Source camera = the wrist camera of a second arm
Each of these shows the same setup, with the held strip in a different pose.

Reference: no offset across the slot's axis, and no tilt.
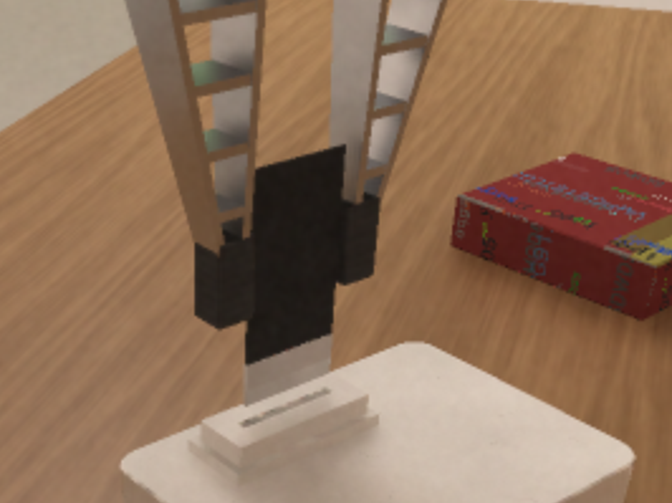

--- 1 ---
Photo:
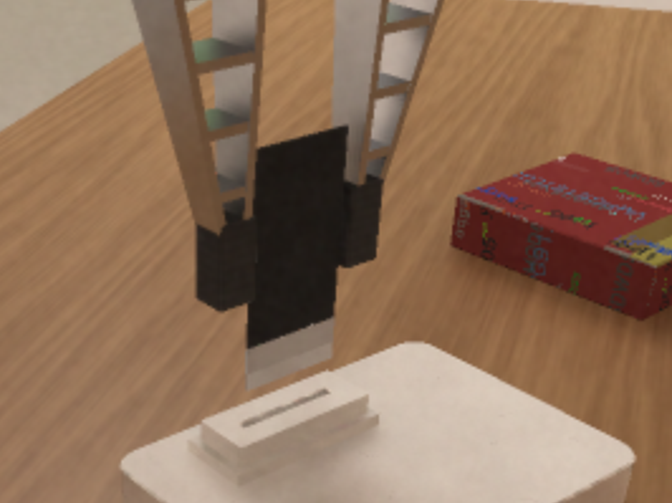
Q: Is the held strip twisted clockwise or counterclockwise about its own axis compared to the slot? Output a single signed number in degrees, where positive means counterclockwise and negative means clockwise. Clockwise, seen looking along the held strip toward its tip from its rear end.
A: 0.0
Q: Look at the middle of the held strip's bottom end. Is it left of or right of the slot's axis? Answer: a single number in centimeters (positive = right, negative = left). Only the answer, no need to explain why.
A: 0.02
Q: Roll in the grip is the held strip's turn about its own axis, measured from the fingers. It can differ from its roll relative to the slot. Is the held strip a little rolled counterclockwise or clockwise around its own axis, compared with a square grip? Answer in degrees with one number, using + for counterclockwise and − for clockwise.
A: 0.0
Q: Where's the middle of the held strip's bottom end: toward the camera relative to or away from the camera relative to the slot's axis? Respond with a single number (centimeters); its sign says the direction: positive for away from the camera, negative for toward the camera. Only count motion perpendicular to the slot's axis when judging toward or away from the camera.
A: 0.02
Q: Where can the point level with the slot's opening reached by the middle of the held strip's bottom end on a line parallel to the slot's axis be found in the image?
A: [287, 406]
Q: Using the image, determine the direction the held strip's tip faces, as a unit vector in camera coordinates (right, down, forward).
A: [0.00, 0.80, 0.60]

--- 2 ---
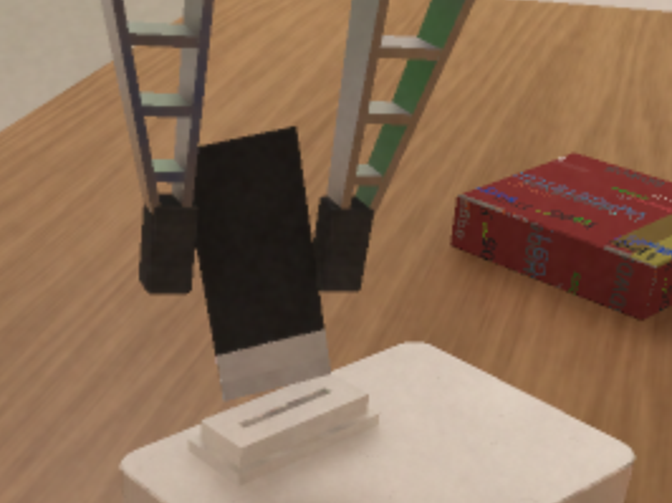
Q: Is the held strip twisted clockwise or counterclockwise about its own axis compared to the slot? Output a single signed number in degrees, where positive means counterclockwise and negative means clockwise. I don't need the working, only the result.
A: -21.0
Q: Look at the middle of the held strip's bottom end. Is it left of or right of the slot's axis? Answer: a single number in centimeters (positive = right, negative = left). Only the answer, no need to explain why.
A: -0.21
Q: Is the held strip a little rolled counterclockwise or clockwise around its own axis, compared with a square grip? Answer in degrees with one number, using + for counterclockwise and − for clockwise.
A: -1.2
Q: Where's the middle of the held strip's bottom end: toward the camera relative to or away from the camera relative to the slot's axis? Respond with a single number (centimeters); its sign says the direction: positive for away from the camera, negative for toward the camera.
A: -0.66
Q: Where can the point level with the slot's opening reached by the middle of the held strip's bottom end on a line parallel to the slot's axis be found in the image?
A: [276, 422]
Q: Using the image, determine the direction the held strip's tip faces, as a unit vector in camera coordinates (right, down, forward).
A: [0.17, 0.90, 0.39]

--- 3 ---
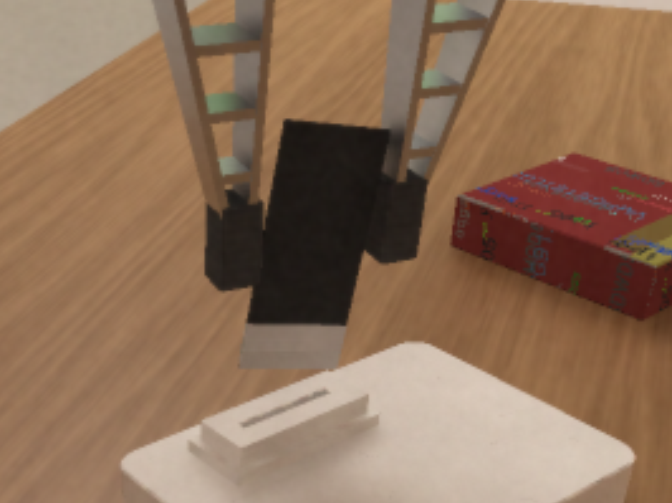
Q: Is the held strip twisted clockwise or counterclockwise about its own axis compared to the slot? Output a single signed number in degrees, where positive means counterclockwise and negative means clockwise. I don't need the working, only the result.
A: -14.9
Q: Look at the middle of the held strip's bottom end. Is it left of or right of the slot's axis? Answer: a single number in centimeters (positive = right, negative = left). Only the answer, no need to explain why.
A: -0.01
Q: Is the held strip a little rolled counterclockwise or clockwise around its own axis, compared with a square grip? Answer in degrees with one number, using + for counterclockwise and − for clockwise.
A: 0.3
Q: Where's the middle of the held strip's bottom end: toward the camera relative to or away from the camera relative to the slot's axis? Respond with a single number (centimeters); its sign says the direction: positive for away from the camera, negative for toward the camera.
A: 0.03
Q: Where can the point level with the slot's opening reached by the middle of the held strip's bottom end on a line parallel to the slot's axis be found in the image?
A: [286, 406]
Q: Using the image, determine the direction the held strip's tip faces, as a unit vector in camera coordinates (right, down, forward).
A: [-0.16, 0.86, 0.48]
